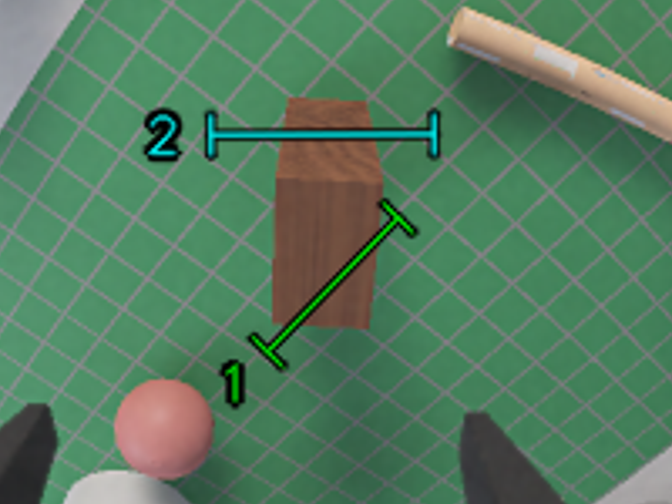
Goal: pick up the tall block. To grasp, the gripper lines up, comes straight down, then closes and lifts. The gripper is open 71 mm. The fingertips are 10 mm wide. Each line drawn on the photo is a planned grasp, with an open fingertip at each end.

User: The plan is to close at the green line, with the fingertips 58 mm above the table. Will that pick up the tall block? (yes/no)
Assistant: no
